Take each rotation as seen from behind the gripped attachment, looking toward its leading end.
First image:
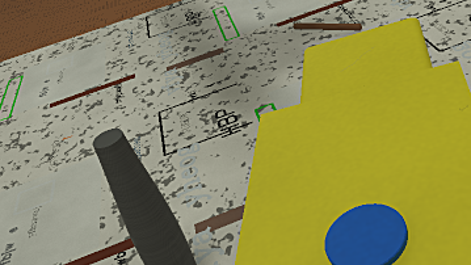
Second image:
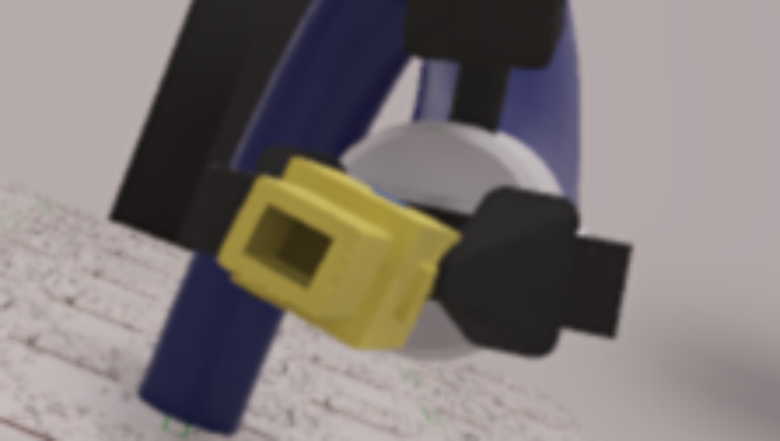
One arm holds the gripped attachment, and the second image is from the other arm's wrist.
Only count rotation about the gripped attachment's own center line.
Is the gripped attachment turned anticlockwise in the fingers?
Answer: Yes

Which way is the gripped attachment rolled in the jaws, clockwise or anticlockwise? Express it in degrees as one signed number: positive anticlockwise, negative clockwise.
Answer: 16.6
